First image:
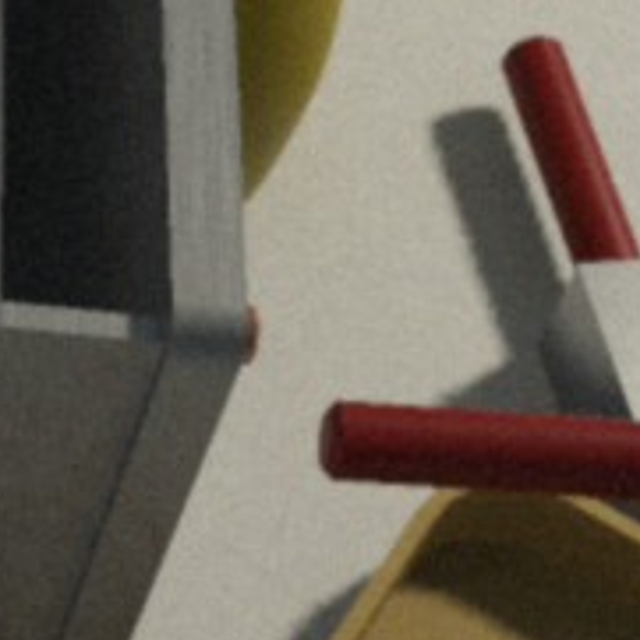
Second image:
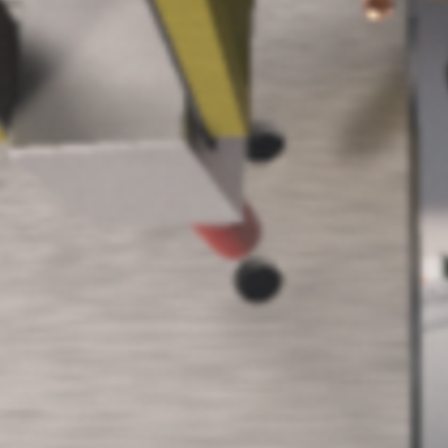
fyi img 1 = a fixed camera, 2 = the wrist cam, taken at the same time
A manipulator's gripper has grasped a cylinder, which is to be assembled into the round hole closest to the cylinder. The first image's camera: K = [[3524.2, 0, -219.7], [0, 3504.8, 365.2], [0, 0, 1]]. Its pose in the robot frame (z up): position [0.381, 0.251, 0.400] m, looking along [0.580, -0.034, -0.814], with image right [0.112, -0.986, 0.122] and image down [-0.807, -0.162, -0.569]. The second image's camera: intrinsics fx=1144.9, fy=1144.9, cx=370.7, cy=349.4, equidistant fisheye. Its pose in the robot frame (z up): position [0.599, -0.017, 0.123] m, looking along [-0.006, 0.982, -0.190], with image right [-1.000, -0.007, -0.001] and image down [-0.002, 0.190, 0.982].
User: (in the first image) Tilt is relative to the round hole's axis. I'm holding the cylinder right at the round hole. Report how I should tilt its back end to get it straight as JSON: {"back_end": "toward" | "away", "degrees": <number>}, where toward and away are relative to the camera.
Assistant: {"back_end": "away", "degrees": 2}
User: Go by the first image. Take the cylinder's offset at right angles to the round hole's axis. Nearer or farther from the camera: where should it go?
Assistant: nearer
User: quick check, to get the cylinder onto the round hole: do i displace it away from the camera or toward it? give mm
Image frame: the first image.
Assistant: toward the camera, 1.9 mm
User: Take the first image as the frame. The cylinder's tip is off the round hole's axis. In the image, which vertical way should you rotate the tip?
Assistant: Up
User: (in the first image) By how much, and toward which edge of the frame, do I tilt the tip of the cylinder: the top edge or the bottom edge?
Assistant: 2° toward the top edge
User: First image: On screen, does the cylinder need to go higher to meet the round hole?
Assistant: Yes
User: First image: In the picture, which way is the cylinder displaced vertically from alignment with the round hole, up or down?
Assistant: Down
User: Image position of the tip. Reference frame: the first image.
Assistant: (324, 439)
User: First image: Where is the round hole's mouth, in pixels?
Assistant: (134, 410)
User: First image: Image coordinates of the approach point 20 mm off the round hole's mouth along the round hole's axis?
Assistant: (302, 427)
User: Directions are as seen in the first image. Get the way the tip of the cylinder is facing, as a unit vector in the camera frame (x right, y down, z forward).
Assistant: [-1.00, -0.07, -0.04]
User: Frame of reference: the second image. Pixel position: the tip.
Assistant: (235, 234)
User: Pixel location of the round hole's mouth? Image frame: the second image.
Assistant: (258, 279)
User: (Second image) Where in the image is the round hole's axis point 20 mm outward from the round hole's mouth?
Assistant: (239, 251)
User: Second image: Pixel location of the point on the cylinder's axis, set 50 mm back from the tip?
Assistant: (165, 145)
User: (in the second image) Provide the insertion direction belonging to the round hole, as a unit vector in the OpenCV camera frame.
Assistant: [0.07, 0.19, 0.98]
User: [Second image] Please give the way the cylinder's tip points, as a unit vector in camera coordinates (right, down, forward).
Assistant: [0.07, 0.14, 0.99]
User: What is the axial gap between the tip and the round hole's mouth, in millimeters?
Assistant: 23.1 mm
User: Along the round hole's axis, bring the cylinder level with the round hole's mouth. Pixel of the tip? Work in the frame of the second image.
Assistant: (257, 268)
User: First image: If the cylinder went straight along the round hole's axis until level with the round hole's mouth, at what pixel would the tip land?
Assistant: (130, 420)
